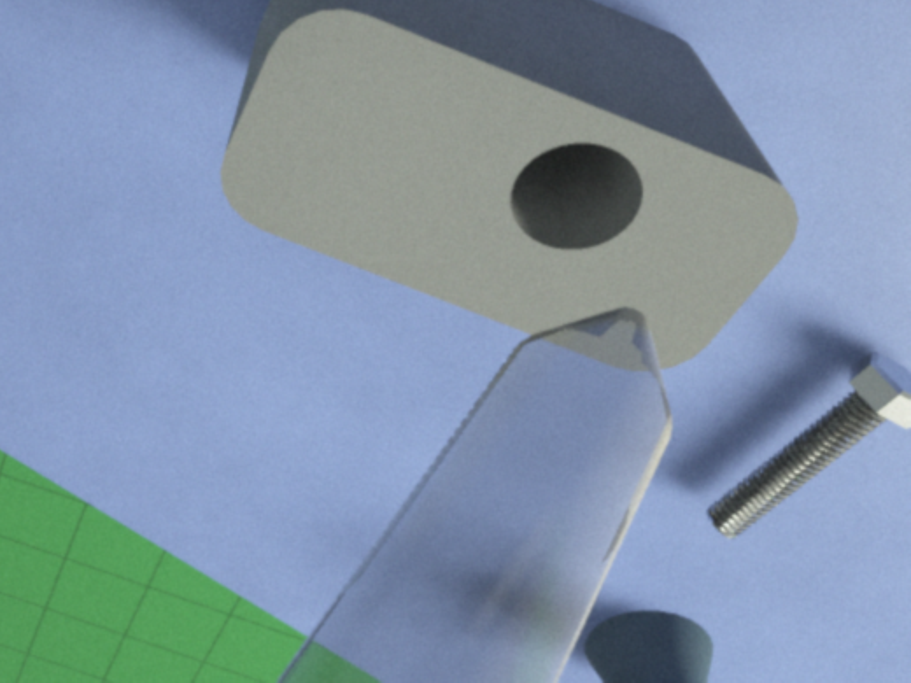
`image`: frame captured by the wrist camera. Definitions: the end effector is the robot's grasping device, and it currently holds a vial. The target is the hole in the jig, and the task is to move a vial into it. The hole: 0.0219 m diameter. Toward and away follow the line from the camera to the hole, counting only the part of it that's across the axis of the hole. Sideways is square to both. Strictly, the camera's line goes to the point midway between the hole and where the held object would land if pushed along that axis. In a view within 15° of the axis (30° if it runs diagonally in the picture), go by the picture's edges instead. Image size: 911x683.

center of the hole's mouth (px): [575, 197]
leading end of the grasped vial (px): [629, 323]
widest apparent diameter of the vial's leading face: 41 px
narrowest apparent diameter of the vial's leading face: 30 px
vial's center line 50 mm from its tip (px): [486, 568]
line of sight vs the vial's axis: 37°
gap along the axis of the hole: 37 mm
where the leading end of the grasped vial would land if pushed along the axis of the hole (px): [584, 188]
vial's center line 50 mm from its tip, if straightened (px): [736, 646]
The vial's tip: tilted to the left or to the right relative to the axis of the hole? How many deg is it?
right, 26°
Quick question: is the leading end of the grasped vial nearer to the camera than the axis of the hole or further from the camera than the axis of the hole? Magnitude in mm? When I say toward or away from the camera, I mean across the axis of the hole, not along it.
nearer, 1 mm
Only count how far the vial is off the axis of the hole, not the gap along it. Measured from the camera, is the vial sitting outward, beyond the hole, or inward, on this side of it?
Inward
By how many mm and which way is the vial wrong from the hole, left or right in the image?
2 mm right
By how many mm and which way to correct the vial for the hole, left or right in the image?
2 mm left
